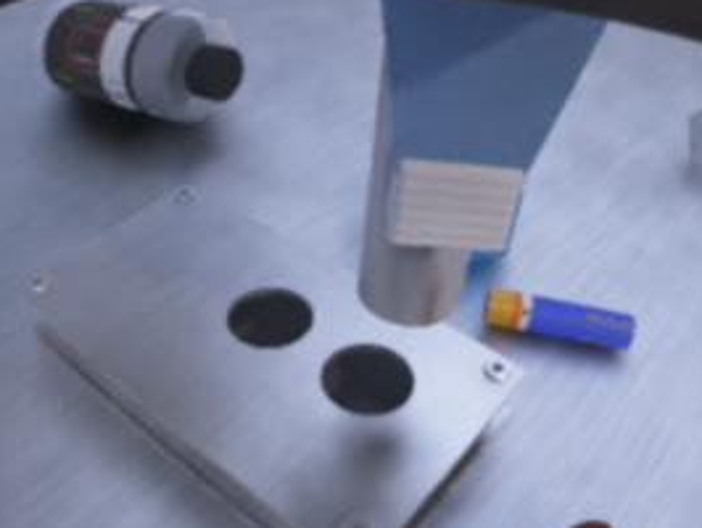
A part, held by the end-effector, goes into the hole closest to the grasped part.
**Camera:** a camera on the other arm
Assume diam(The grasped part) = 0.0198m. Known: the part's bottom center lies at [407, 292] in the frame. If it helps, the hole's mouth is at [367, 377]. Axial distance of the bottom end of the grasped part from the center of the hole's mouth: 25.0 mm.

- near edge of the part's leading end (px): [404, 326]
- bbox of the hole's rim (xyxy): [319, 343, 415, 416]
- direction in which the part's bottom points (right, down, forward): [-0.07, 0.68, 0.73]
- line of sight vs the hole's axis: 41 degrees
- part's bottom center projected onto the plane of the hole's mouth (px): [394, 376]
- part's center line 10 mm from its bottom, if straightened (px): [414, 252]
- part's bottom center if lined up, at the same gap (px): [377, 293]
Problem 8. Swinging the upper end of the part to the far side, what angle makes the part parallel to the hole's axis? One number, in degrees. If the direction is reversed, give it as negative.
-2
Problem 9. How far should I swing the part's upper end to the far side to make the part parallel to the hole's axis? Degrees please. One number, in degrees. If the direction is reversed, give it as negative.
-2
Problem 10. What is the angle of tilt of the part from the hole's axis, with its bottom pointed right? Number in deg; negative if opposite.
-1
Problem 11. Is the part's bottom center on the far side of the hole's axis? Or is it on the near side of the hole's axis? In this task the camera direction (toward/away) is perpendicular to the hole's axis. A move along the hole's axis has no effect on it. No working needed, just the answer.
far side
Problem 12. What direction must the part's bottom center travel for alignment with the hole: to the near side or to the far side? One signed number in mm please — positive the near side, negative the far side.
1.5
